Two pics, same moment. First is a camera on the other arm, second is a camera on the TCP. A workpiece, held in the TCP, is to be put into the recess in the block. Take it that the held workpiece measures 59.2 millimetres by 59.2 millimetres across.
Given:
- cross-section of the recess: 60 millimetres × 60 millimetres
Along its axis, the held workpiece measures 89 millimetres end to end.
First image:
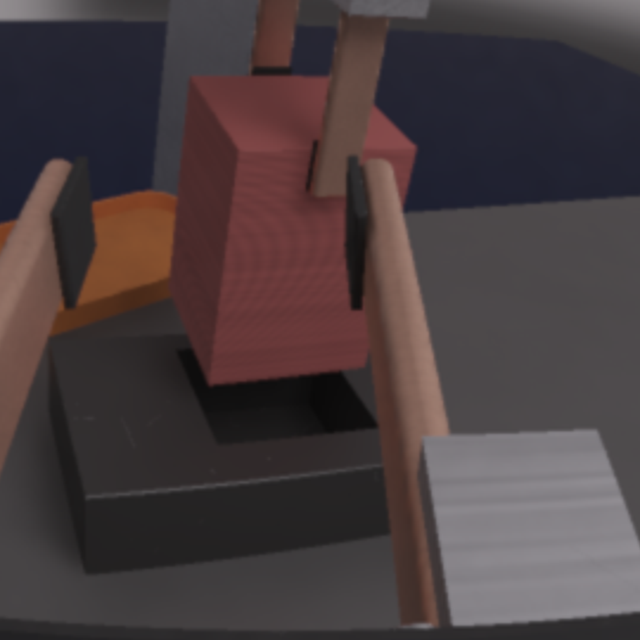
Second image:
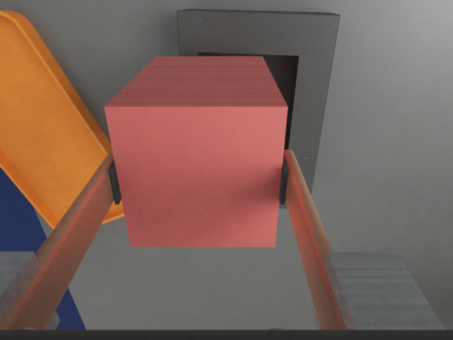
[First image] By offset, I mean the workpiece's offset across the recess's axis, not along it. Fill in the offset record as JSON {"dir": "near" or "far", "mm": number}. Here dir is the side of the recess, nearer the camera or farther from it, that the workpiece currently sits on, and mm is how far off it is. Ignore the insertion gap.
{"dir": "far", "mm": 18.8}
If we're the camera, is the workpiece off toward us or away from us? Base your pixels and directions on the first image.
away from us
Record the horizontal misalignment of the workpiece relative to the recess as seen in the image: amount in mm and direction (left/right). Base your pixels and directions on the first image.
7.4 mm left
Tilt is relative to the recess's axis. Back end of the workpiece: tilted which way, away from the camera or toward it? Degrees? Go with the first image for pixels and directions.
Toward the camera, 6°
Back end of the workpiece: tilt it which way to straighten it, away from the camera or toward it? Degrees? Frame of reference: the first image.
Away from the camera, 6°
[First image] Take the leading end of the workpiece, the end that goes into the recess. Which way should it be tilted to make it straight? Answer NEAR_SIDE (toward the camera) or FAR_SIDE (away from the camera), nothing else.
NEAR_SIDE
